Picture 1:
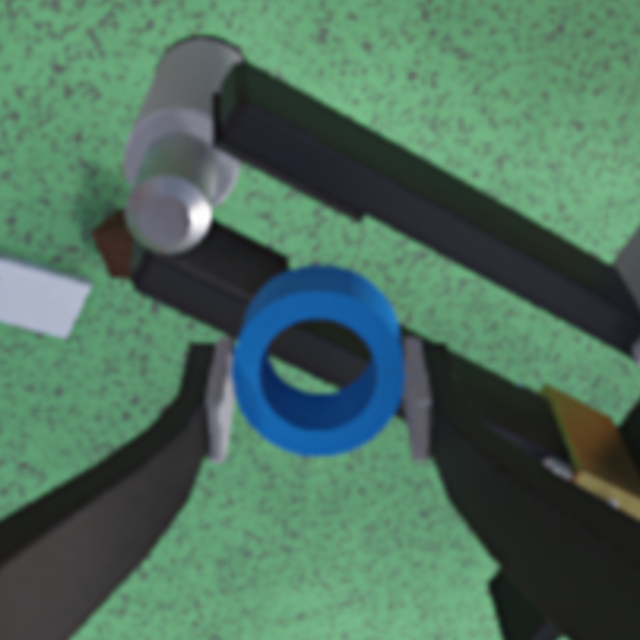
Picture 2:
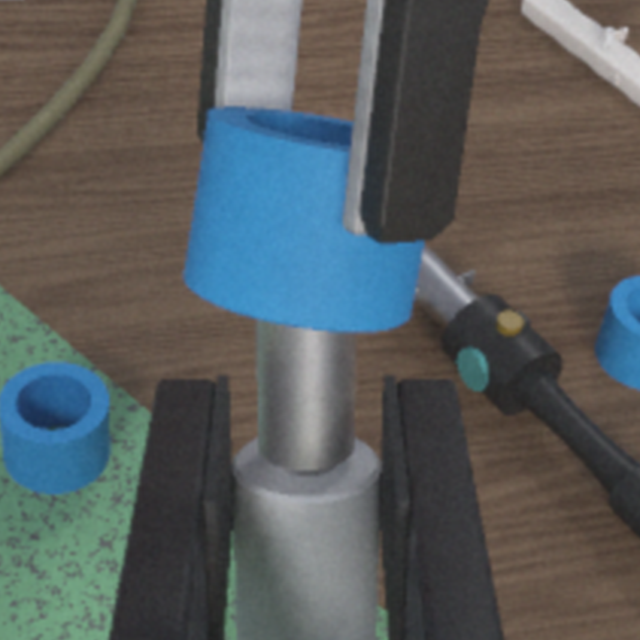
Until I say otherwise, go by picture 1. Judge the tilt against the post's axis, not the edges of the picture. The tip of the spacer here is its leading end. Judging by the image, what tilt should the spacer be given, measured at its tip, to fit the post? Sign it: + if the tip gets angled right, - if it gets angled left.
-3°
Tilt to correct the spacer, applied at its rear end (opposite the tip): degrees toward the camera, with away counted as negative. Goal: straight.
-12°
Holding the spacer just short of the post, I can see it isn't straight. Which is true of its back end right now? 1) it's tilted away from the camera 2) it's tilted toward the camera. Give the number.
2
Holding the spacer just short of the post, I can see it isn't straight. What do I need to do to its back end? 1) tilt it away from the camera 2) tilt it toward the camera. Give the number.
1
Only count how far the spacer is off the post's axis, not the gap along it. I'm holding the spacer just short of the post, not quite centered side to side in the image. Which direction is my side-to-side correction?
Leftward.
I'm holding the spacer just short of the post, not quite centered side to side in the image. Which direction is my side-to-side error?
Rightward.
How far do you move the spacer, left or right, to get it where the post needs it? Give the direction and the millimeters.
23.0 mm left
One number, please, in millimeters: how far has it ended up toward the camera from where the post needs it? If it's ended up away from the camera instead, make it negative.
-11.1 mm
